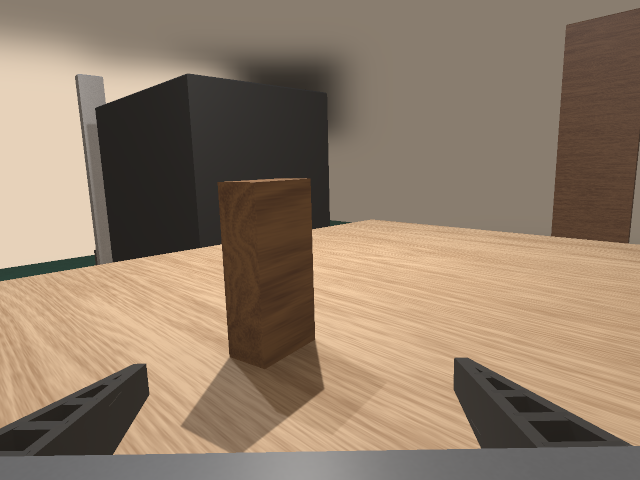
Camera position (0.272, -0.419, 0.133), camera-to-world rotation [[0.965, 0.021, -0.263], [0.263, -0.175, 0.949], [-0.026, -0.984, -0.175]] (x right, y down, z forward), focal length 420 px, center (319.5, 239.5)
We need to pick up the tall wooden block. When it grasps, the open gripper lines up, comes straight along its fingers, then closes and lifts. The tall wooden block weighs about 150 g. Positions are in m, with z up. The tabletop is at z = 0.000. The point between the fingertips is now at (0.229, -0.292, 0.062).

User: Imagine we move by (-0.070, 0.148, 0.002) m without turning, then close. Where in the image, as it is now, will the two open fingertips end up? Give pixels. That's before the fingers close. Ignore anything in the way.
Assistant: (198, 266) and (343, 262)

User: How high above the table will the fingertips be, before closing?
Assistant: 0.063 m

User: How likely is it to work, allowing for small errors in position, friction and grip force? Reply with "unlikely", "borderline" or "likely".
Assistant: likely

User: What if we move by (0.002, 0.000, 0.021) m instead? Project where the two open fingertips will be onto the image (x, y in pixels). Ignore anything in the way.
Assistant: (145, 322) and (460, 316)

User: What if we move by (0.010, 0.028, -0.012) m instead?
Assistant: (217, 375) and (476, 370)

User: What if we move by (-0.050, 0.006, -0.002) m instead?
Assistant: (47, 363) and (316, 358)

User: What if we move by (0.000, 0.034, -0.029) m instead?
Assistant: (205, 403) and (448, 398)

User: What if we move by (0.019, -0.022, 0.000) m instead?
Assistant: (153, 424) and (526, 417)

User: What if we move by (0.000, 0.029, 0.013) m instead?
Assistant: (191, 313) and (451, 308)

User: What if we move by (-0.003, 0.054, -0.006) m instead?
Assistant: (218, 334) and (442, 329)
